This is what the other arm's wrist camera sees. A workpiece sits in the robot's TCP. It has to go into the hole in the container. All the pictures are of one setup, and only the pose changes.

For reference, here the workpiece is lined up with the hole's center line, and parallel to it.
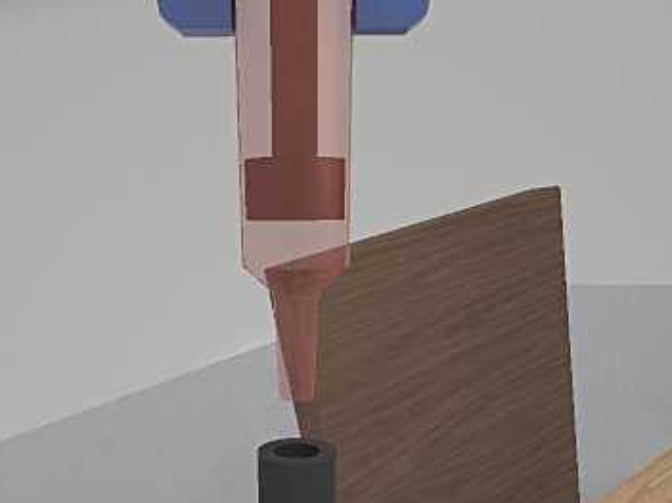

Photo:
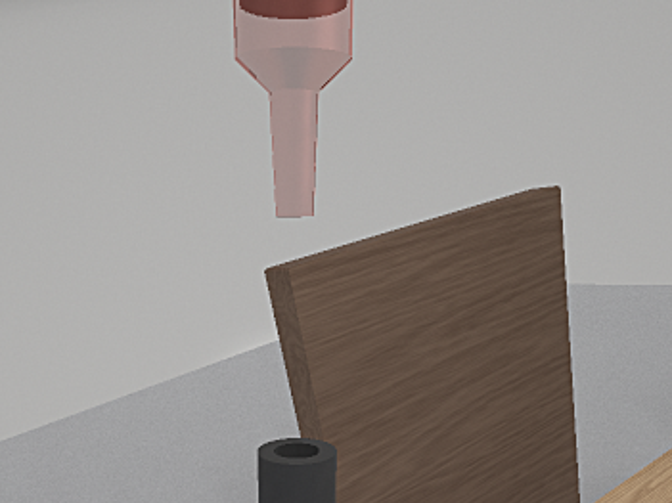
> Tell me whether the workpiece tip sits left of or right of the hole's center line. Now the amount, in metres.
0.0000 m

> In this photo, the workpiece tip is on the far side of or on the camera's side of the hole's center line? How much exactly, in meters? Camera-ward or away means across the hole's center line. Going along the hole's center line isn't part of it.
0.0000 m

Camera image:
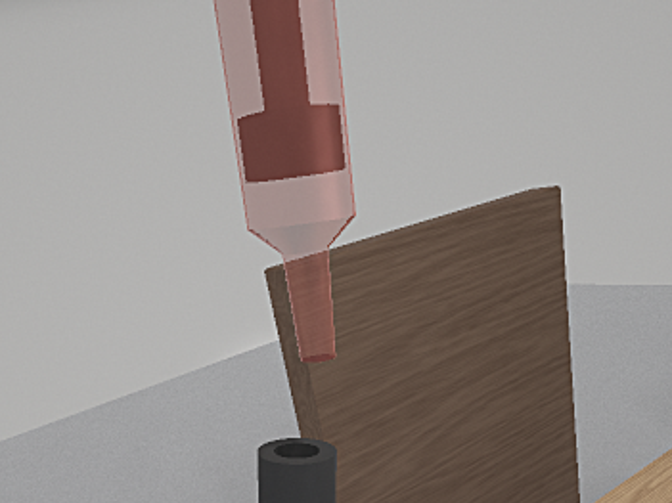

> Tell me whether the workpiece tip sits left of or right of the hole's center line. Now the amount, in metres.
0.0025 m right

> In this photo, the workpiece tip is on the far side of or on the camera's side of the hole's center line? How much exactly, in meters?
0.0001 m to the far side

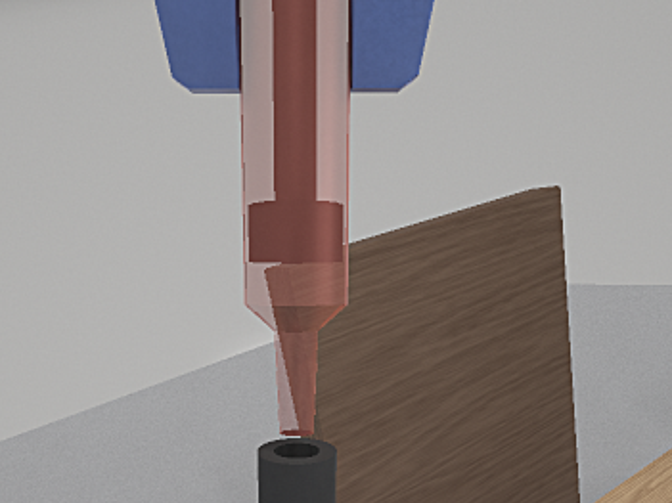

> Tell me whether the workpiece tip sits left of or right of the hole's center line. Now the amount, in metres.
0.0000 m

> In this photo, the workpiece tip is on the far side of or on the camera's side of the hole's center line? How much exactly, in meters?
0.0000 m

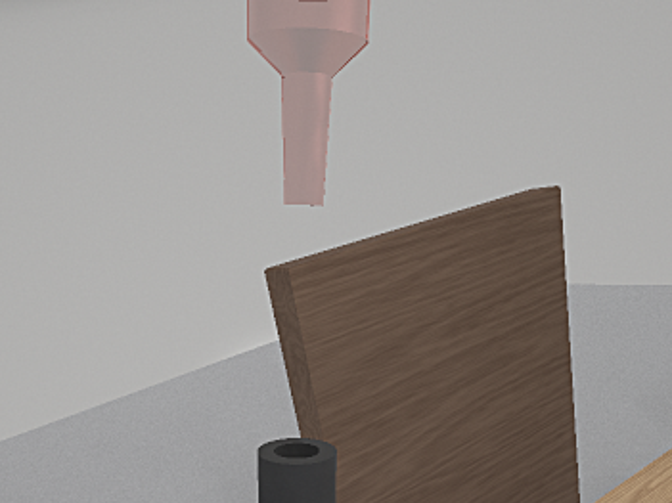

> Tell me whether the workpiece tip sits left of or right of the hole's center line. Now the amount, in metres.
0.0009 m right

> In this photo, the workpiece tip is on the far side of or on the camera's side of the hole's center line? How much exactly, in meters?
0.0019 m to the camera's side

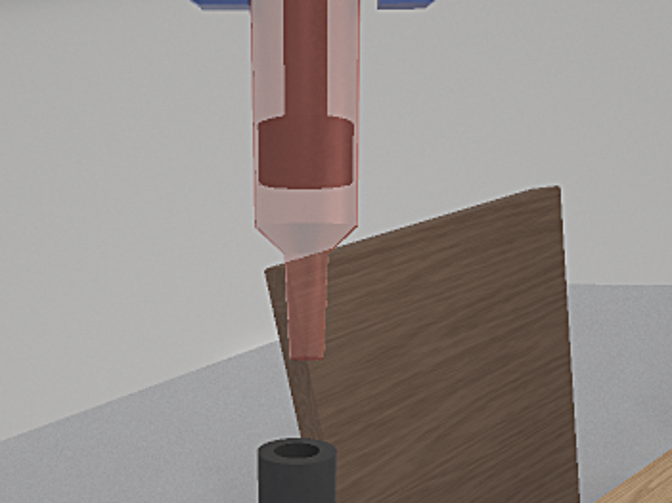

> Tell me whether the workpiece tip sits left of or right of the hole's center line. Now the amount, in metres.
0.0012 m right

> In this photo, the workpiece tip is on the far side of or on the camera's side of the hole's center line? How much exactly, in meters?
0.0030 m to the far side
